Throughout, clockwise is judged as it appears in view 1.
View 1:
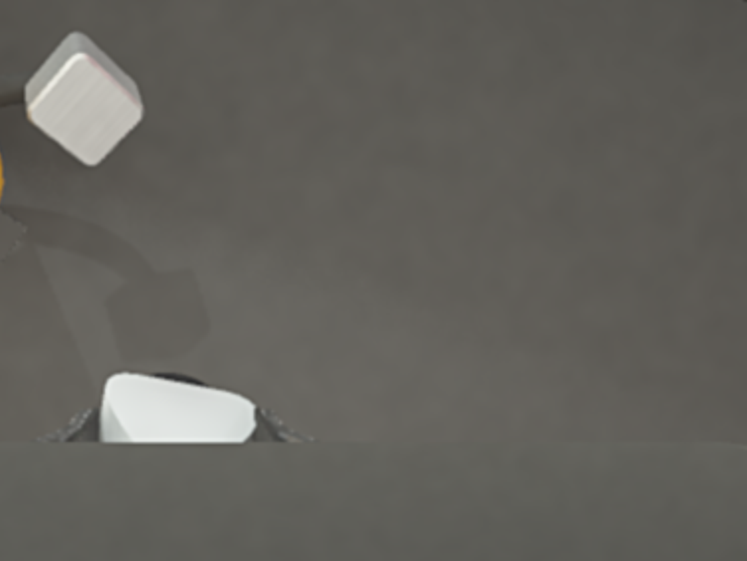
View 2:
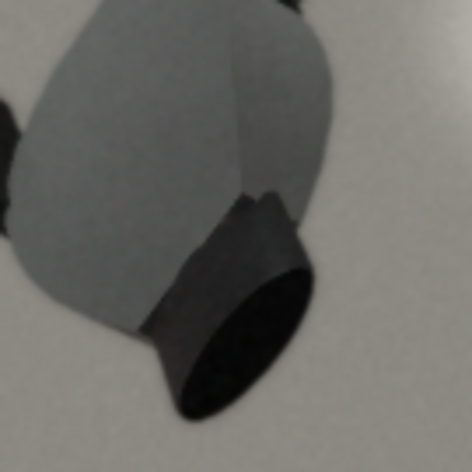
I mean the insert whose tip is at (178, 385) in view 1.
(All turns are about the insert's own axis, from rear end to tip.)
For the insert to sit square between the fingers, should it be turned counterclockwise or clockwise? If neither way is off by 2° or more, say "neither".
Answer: counterclockwise
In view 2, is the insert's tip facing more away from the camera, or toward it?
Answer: toward
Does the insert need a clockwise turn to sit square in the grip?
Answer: no
